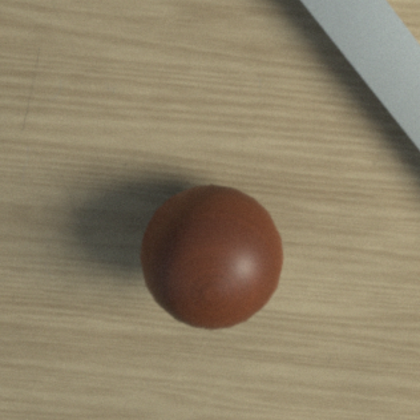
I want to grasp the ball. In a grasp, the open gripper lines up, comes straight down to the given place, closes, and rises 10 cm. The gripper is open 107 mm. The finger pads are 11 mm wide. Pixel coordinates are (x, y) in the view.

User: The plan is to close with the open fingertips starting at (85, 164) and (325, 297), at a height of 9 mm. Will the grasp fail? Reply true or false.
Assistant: false
